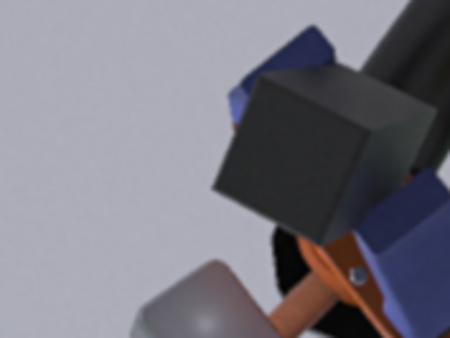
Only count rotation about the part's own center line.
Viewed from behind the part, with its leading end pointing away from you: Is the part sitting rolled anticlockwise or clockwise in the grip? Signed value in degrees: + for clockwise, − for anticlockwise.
24
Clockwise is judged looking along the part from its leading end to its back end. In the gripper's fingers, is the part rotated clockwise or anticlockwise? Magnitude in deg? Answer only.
Anticlockwise, 24 degrees
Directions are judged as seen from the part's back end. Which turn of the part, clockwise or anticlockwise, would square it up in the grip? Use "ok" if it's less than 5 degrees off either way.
Anticlockwise
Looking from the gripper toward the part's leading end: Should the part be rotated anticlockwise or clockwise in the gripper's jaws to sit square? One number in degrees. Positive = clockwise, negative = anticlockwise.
-24
